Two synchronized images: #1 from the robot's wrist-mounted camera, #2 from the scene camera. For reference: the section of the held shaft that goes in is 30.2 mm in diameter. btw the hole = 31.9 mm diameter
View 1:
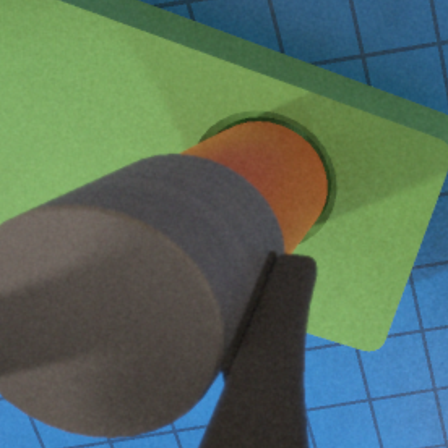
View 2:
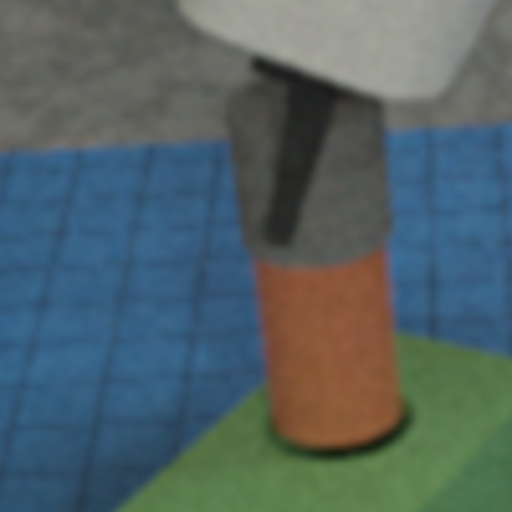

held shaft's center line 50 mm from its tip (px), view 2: (316, 220)
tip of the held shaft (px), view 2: (337, 411)
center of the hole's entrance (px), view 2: (338, 419)
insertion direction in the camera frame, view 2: [0.04, 0.85, 0.52]
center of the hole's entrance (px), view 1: (263, 182)
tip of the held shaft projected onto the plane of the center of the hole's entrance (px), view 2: (337, 418)
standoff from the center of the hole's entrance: 1.9 mm
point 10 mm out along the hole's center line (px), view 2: (334, 382)
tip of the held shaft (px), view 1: (264, 183)
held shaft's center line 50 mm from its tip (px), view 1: (180, 253)
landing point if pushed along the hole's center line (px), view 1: (266, 181)
